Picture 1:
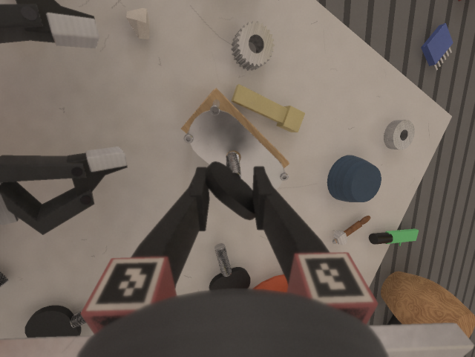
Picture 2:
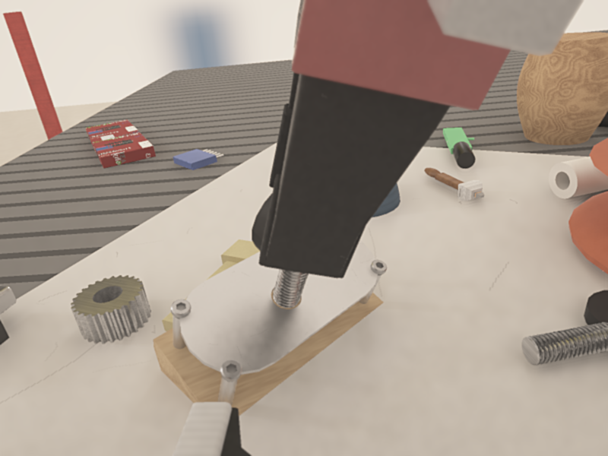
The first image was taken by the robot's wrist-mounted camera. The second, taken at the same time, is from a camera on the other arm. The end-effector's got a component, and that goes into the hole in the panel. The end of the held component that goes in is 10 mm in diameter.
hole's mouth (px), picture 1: (233, 157)
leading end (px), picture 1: (232, 157)
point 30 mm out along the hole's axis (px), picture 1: (234, 178)
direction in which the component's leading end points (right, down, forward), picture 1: [-0.03, -0.51, 0.86]
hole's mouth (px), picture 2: (286, 296)
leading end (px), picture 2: (286, 297)
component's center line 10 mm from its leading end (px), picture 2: (291, 279)
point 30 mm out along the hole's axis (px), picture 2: (303, 239)
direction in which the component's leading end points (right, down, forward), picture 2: [-0.20, 0.69, 0.69]
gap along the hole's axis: 0.1 mm
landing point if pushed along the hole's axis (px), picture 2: (286, 297)
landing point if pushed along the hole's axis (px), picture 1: (232, 157)

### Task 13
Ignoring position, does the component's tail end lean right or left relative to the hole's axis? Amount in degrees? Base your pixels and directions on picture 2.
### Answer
0.0°
